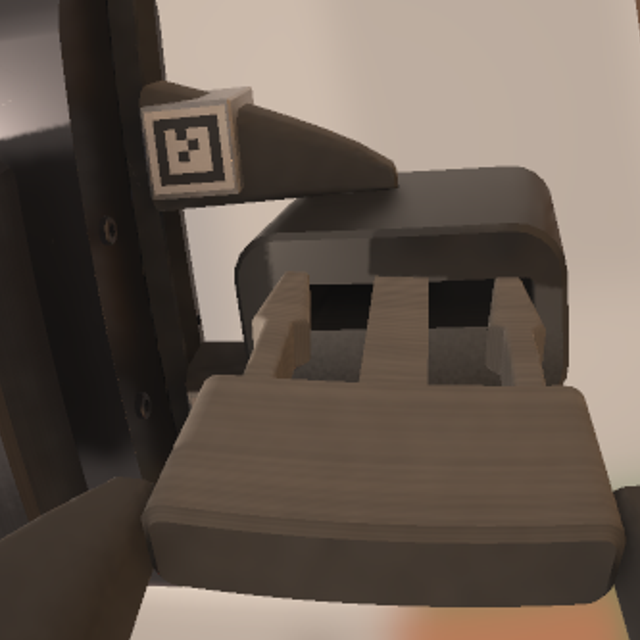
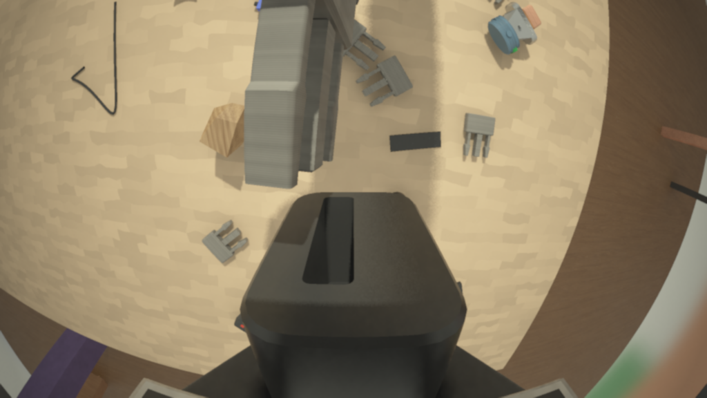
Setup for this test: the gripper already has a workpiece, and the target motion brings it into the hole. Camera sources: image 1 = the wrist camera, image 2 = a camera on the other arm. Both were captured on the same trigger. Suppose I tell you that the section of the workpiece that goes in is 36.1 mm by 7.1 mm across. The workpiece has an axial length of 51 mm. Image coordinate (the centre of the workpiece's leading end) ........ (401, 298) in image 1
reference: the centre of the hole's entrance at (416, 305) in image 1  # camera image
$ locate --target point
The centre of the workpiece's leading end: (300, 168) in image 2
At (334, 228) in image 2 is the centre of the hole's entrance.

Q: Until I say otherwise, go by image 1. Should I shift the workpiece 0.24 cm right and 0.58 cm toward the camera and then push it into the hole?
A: No. That move goes the wrong way. Tilt the workpiece's rear end 7 deg left and 3 deg toward the camera, pivoting on its leading end. Twist it 6 deg counterclockwise, as seen from its rear end. Shift the workpiece 0.24 cm right and 0.58 cm away from the camera. Then push it straight in.
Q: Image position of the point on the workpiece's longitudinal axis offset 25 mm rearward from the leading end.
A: (393, 402)
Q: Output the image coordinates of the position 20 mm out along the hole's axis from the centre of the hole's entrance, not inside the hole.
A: (398, 363)
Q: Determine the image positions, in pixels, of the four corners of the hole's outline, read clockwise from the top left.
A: (298, 285), (534, 276), (536, 324), (304, 330)
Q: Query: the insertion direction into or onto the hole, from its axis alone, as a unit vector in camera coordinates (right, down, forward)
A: [0.16, -0.18, 0.97]
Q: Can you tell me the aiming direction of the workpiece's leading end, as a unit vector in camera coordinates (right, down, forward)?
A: [0.06, -0.26, 0.96]
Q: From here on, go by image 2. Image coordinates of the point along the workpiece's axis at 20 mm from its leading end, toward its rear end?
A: (309, 62)
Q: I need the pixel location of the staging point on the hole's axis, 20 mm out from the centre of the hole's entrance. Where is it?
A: (332, 128)
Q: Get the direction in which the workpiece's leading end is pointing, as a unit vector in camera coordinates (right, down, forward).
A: [-0.10, 0.96, 0.26]
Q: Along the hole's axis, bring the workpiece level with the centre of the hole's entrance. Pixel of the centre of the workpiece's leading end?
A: (304, 228)
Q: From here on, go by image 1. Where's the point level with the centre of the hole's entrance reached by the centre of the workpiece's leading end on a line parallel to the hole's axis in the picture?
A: (412, 267)
